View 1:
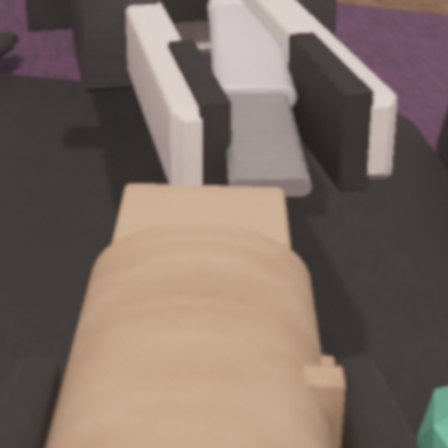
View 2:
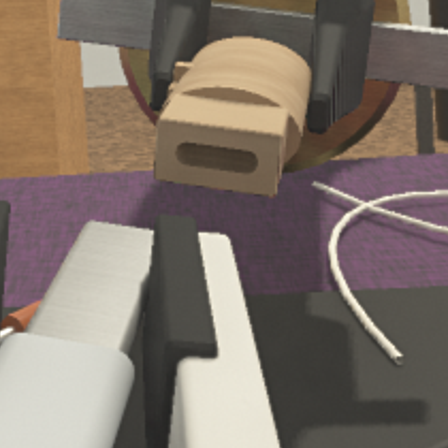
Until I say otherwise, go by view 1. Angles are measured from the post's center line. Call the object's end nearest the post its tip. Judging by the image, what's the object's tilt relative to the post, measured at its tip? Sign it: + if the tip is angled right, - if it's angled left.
2°
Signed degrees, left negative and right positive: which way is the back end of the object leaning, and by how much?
-2°
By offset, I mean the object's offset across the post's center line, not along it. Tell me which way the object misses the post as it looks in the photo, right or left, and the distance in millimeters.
Left, 10.3 millimeters
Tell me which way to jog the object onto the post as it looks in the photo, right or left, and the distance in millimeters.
Right, 10.3 millimeters
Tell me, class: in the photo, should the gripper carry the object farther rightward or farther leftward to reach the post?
It should carry it farther rightward.
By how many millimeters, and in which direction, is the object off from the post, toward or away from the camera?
7.5 mm toward the camera
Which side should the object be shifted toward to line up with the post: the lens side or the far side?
the far side
